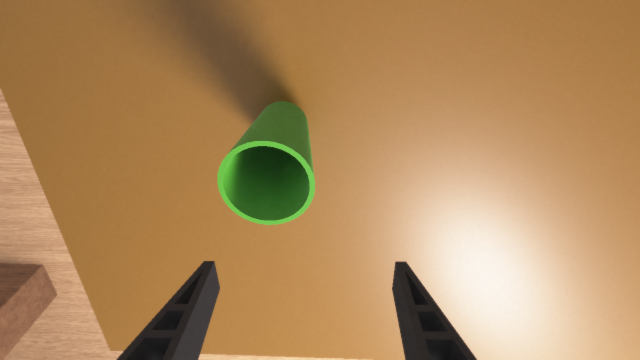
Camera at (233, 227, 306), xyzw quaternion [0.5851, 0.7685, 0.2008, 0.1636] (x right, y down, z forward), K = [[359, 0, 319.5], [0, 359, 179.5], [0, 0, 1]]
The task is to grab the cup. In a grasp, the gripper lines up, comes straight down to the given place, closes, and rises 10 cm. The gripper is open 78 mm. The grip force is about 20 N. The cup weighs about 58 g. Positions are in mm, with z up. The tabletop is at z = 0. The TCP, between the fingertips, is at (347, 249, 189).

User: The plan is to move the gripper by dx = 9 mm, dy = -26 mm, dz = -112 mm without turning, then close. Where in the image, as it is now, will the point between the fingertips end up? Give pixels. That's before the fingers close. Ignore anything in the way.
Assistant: (274, 162)

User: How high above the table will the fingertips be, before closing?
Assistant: 77 mm

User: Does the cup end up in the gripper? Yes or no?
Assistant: Yes

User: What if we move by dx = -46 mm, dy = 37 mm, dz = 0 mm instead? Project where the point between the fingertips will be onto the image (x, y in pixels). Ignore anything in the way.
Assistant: (424, 211)

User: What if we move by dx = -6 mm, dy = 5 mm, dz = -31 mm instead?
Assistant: (320, 225)

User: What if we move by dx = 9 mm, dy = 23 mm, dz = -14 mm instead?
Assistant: (346, 276)

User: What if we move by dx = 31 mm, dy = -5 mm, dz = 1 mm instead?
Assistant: (280, 320)

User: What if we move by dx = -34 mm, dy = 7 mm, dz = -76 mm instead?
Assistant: (338, 140)

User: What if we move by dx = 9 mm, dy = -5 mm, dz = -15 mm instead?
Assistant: (293, 264)

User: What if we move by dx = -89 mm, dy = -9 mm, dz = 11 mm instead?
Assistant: (347, 80)
